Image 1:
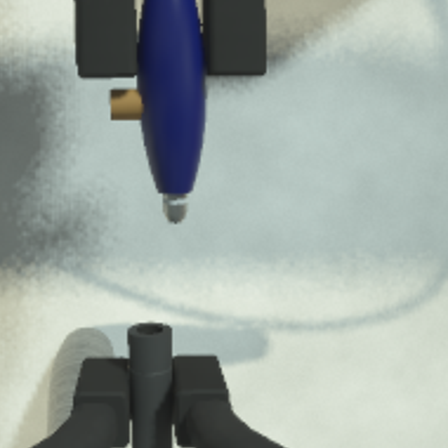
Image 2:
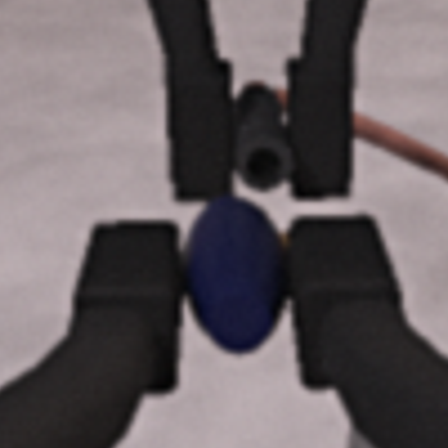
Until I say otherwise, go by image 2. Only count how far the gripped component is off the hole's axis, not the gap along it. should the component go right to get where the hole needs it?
yes
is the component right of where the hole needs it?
no
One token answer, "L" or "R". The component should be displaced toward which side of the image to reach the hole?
R
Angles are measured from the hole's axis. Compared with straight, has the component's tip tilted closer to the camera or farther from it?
Farther from the camera.
